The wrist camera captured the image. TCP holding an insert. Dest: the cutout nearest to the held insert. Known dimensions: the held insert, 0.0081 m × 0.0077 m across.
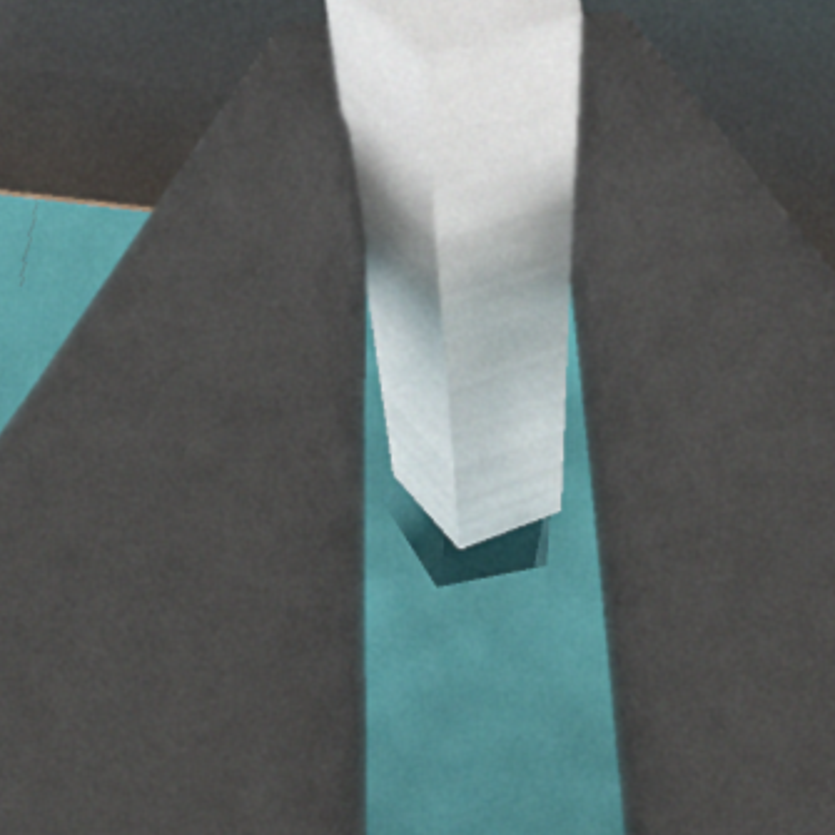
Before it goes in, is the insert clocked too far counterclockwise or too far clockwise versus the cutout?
counterclockwise

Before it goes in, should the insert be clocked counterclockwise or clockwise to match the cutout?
clockwise

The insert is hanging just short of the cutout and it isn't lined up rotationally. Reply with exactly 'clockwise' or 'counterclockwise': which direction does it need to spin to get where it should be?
clockwise

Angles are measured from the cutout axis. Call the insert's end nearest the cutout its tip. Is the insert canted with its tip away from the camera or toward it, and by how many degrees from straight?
Tip away from the camera, 3°

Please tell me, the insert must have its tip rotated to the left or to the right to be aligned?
To the left.
